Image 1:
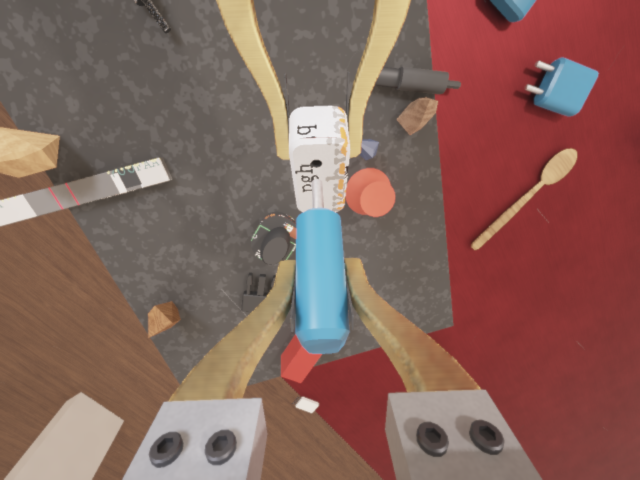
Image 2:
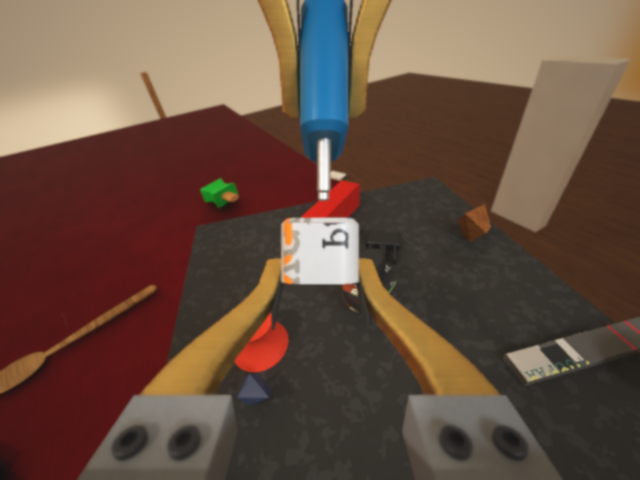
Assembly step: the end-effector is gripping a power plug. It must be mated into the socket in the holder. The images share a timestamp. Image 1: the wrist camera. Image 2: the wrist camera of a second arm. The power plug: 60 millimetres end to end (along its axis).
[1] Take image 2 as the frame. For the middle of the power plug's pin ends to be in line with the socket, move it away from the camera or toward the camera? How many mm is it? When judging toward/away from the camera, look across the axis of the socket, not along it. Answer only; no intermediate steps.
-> 0.0 mm
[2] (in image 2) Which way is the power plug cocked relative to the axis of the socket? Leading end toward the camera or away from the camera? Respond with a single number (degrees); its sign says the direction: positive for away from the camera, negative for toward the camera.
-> 0.0
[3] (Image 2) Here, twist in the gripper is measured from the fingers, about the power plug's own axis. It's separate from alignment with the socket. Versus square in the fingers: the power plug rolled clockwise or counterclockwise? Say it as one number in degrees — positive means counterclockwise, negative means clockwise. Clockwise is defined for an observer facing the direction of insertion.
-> 0.0
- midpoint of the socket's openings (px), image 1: (317, 179)
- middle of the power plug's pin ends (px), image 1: (317, 196)
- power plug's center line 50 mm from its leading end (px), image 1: (322, 315)
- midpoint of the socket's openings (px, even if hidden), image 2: (323, 222)
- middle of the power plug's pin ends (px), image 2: (323, 196)
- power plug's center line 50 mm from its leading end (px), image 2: (323, 61)
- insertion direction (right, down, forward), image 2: [0.00, 1.00, -0.01]
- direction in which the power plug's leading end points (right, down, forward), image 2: [0.00, 1.00, -0.01]
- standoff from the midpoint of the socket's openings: 9.6 mm
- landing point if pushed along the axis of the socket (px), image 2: (323, 222)
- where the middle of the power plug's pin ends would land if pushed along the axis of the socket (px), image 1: (317, 179)
